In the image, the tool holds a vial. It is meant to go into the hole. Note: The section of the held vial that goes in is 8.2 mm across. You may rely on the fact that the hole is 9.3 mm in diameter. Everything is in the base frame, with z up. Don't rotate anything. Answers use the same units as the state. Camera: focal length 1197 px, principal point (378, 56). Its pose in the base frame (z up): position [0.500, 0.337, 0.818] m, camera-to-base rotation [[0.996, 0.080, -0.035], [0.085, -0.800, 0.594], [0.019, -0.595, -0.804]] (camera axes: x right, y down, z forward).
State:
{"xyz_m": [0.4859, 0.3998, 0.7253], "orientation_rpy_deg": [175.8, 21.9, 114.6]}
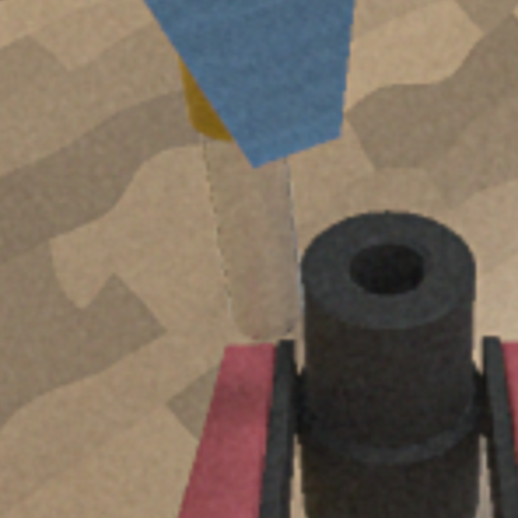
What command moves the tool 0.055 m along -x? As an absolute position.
[0.4309, 0.3998, 0.7253]
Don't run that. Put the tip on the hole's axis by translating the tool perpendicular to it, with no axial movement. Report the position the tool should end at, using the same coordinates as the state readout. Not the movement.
[0.4985, 0.4095, 0.7222]
